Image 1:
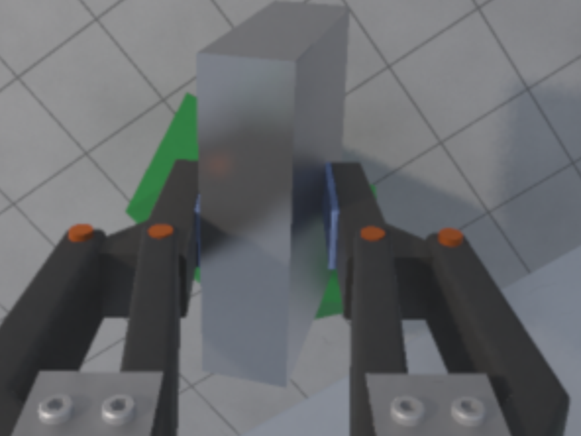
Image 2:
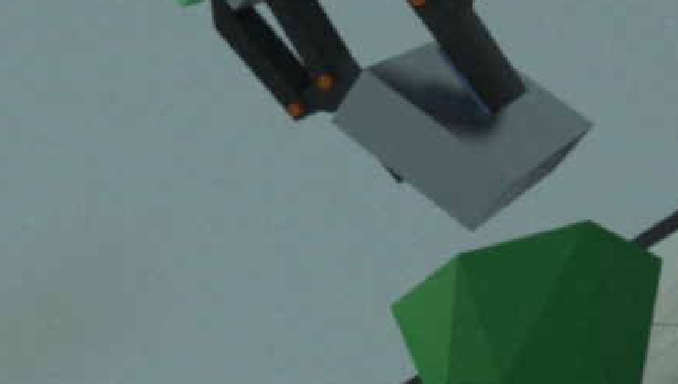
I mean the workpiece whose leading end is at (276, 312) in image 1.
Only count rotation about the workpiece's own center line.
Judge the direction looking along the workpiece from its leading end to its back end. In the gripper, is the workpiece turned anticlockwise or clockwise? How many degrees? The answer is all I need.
anticlockwise, 16°
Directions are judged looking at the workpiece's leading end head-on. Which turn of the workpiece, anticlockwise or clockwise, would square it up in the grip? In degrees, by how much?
clockwise, 16°
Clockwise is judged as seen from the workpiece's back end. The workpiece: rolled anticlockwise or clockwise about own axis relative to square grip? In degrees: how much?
clockwise, 16°
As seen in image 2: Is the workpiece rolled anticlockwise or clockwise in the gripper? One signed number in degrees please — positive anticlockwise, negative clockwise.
16
